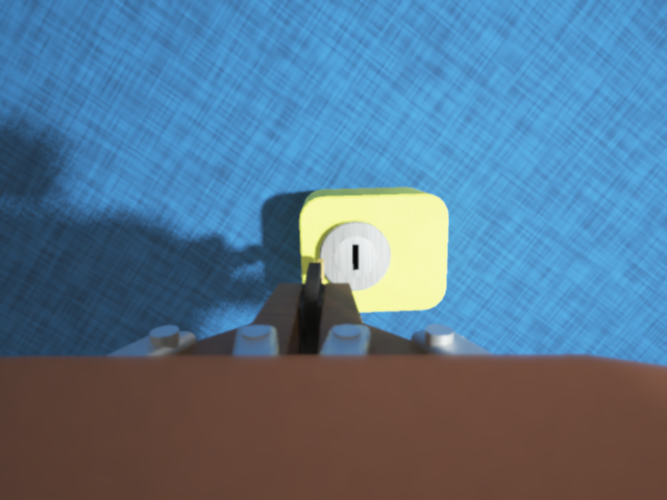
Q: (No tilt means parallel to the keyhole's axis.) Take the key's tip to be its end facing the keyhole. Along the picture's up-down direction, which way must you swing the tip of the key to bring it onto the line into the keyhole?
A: Downward
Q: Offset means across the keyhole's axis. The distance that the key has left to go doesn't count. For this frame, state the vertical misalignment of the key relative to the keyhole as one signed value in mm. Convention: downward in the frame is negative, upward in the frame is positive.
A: -1.7 mm
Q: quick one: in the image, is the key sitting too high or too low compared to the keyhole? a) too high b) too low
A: b
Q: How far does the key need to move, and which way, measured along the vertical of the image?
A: 1.7 mm toward the top
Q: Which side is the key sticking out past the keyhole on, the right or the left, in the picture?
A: left
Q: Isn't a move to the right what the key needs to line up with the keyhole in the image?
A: Yes
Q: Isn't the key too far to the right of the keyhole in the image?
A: No
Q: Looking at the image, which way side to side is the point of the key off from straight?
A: Right
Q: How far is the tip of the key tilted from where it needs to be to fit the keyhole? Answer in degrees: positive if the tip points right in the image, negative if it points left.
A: +3°
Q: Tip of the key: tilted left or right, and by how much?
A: Right by 3°
